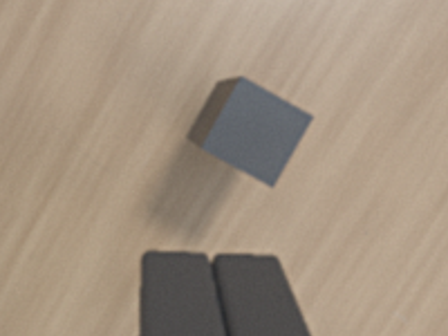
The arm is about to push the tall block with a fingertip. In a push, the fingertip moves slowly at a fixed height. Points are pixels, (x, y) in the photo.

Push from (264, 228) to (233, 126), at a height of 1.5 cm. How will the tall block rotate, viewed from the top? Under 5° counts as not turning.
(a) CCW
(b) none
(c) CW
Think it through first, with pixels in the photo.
In the photo, it goes mostly up.
The center of mass is at (241, 128). Projected to the push's height, it's at (233, 126).
The push's line passes through the center of mass.
Pushing up, through the center of mass, slides it with almost no turn.
Answer: b
